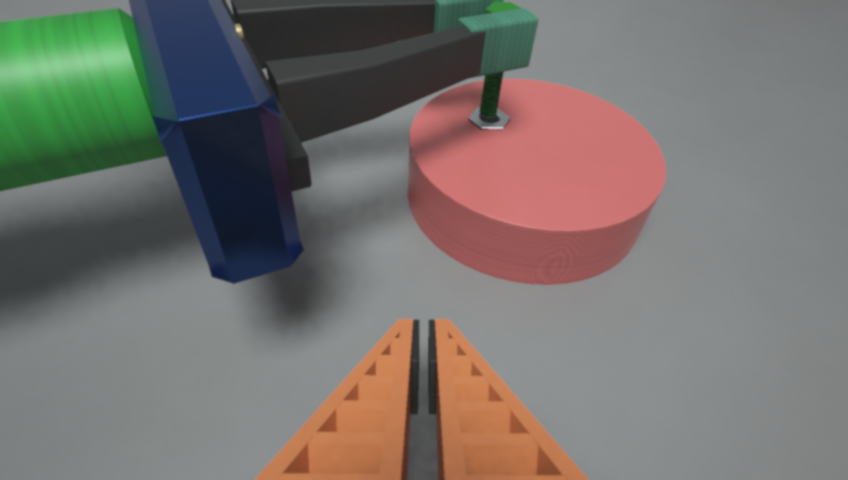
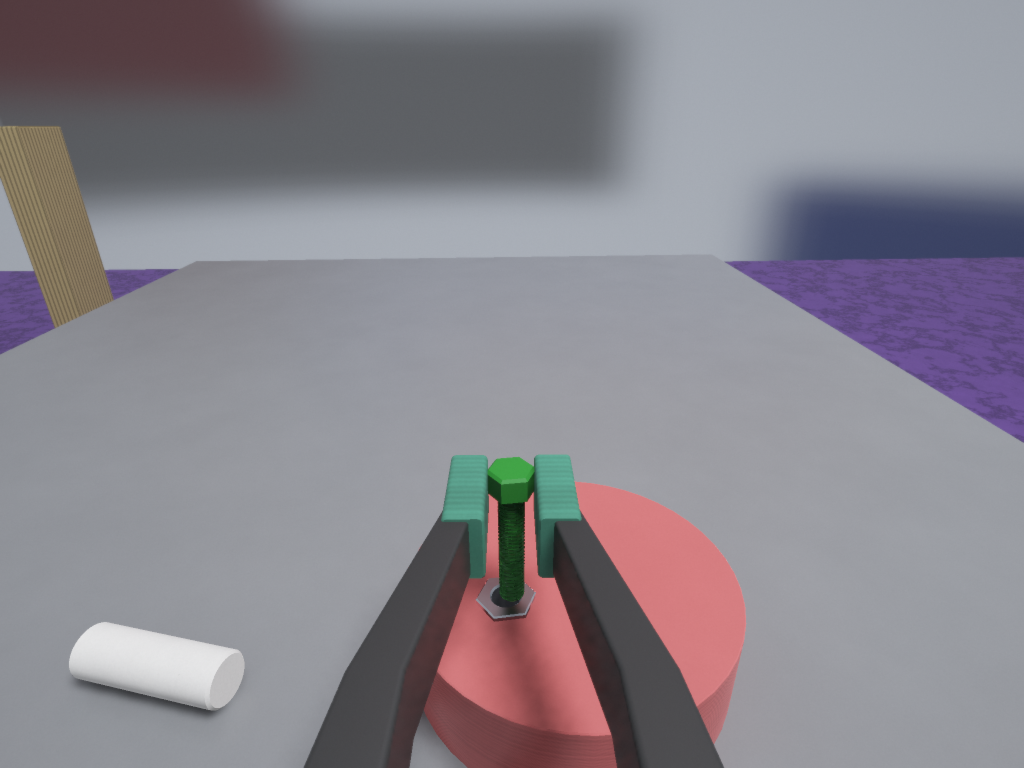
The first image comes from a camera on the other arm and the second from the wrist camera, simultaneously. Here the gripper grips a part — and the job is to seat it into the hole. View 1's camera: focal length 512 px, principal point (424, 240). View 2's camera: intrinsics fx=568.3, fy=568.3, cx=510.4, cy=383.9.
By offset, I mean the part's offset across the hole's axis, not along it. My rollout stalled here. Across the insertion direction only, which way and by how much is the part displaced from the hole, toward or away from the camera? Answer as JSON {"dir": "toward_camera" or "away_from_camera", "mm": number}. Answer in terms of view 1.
{"dir": "toward_camera", "mm": 3}
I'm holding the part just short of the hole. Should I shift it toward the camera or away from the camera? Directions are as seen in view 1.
I should shift it away from the camera.
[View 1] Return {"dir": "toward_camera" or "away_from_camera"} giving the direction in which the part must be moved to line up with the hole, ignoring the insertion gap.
{"dir": "away_from_camera"}
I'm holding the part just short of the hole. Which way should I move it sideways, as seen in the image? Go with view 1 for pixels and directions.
Right.
